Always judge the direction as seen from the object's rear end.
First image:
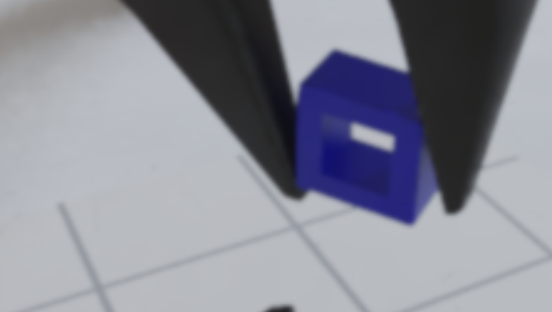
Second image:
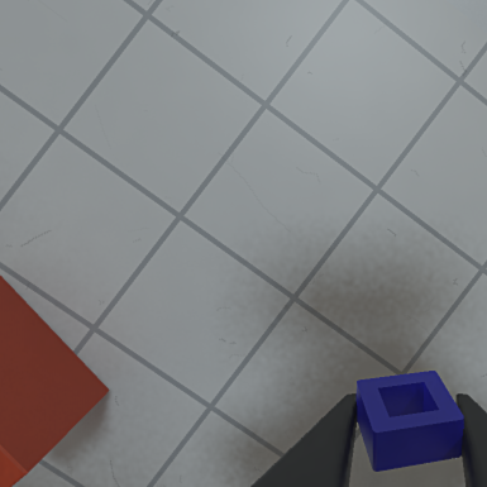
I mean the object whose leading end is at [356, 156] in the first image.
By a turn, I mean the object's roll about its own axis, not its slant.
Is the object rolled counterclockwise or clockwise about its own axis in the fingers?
Counterclockwise
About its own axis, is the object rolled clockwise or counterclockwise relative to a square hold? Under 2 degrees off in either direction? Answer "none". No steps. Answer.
Counterclockwise
